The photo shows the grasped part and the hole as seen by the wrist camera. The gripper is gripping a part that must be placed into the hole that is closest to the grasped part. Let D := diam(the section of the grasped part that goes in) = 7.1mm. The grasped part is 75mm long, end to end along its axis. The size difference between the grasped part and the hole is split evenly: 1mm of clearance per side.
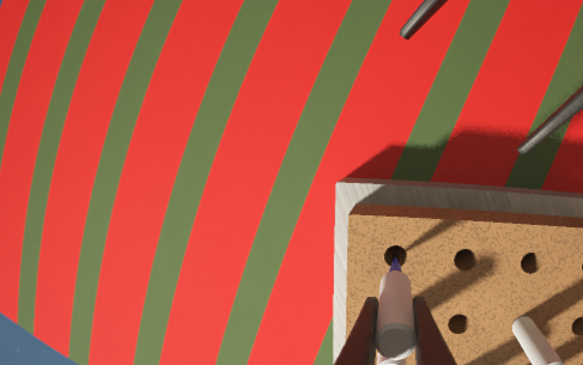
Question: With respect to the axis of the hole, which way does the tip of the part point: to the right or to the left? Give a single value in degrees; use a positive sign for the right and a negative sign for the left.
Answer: 0
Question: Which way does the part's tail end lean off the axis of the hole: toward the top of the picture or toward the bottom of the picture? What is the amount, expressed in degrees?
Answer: 0°
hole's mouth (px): (395, 256)
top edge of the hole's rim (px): (395, 245)
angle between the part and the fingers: 0°
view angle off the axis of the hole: 14°
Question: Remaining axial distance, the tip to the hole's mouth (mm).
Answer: Unclear from nearly end-on: about 0 to 8 mm. A look from the side would settle it.
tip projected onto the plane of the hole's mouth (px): (395, 256)
